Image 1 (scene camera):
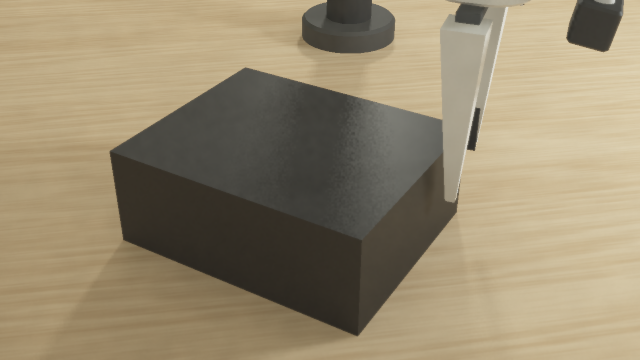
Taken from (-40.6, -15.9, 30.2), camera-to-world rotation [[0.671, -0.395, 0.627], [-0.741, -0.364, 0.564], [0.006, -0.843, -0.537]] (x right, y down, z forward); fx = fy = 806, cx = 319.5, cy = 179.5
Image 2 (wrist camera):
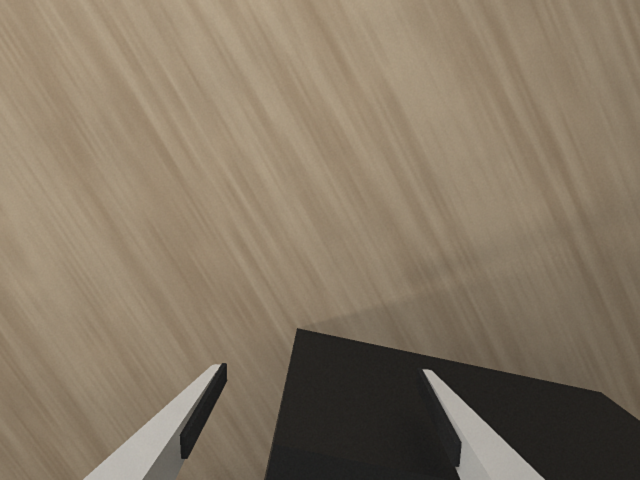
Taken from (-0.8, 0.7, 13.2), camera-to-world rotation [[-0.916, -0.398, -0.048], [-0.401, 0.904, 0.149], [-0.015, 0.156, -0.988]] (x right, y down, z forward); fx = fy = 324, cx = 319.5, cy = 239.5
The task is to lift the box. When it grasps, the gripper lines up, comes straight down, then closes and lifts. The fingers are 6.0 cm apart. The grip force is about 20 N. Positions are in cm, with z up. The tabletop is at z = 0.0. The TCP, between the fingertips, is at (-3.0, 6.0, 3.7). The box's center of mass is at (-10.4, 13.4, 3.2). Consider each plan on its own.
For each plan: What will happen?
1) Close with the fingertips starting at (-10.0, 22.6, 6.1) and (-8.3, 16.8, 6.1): A finger hits the box on the way in.
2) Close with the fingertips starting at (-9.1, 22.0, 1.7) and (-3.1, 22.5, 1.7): A finger hits the box on the way in.
